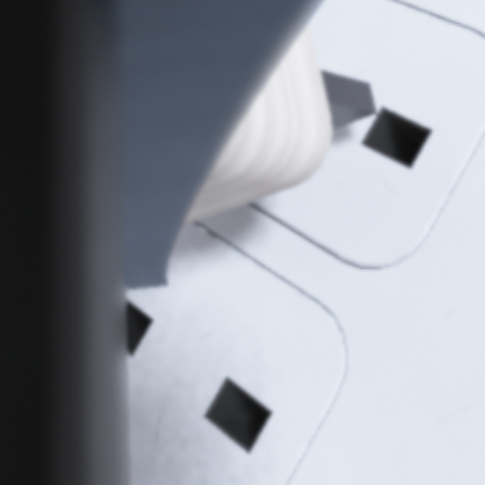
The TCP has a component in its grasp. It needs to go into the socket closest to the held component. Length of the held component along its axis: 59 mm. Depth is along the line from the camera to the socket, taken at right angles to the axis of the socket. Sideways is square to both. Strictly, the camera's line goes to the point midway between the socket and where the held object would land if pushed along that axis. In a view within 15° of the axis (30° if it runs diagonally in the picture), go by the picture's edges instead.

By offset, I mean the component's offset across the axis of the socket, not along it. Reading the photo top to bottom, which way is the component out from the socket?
Toward the bottom
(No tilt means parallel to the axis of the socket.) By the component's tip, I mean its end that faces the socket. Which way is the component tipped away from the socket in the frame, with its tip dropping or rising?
rising
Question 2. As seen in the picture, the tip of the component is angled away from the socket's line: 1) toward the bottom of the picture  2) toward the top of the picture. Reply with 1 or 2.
2
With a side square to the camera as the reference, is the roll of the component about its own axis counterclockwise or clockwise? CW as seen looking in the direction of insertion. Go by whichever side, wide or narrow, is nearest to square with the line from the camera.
counterclockwise
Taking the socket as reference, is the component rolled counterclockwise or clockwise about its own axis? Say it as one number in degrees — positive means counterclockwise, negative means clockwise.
+41
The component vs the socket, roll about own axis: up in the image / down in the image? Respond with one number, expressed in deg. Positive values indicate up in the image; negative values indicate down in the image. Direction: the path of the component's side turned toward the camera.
+41
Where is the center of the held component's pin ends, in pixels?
(283, 134)
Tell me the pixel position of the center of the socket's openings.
(329, 104)
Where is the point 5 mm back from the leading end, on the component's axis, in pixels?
(260, 130)
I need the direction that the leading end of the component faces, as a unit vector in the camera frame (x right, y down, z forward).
[0.58, 0.12, 0.81]
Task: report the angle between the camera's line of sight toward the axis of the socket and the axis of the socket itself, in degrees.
33 degrees
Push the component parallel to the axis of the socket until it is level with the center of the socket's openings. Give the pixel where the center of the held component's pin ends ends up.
(299, 145)
